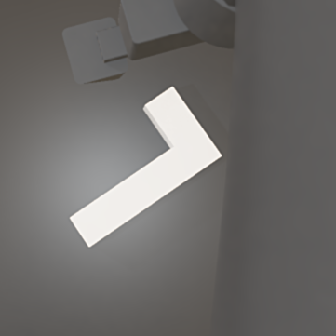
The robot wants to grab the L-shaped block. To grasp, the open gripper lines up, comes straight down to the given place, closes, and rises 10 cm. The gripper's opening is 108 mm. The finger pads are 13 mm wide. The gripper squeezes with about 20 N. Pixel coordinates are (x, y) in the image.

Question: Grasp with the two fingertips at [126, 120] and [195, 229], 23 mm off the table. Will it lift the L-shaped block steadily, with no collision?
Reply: No.
